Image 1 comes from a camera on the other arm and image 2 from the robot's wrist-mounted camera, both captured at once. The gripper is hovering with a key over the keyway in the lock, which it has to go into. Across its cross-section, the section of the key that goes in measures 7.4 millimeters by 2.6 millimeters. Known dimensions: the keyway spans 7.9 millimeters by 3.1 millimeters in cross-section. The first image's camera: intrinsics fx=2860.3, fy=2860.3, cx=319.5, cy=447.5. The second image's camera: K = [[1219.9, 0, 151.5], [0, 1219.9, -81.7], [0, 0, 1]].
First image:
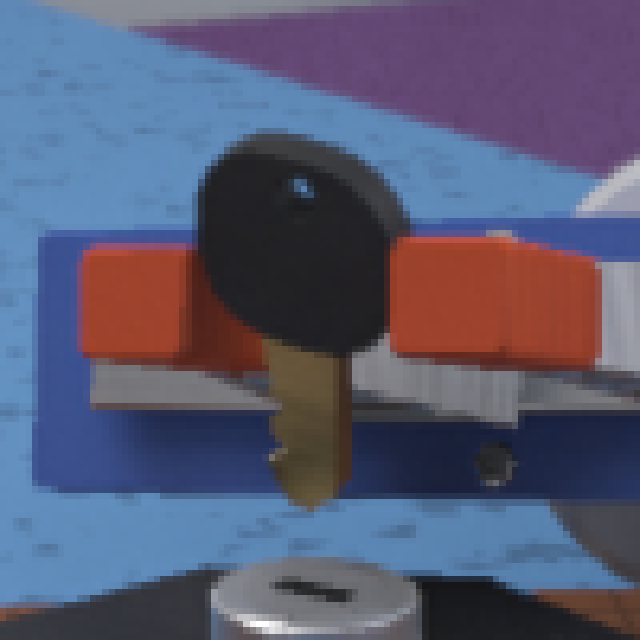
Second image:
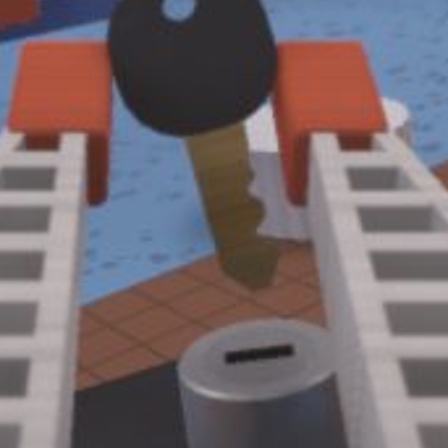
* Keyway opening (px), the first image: (314, 590)
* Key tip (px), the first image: (308, 500)
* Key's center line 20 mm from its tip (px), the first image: (305, 320)
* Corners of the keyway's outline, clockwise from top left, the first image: (268, 588), (284, 578), (361, 593), (345, 604)
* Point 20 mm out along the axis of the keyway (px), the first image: (315, 380)
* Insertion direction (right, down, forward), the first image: [-0.01, 0.95, 0.31]
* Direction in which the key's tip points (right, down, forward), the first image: [0.01, 0.79, 0.62]
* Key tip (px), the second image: (261, 288)
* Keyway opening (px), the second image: (259, 354)
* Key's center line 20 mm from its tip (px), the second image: (211, 115)
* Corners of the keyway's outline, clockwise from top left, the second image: (224, 352), (292, 343), (295, 356), (225, 365)
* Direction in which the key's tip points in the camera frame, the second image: [0.27, 0.94, -0.22]
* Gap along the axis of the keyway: 8 mm
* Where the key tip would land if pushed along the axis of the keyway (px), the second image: (271, 357)
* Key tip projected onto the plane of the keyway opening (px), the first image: (307, 584)
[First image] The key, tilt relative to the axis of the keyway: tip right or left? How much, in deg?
1.0° right
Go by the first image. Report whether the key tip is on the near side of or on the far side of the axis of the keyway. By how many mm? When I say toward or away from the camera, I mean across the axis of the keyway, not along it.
2 mm to the far side
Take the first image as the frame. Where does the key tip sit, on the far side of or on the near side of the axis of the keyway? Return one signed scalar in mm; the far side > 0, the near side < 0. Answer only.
2
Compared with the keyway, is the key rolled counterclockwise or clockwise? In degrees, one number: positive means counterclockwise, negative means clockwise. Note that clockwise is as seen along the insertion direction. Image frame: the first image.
0.0
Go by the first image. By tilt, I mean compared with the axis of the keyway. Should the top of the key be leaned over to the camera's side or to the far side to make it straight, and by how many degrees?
To the far side, 20.1 degrees.
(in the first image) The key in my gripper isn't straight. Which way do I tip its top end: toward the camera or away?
Away from the camera.
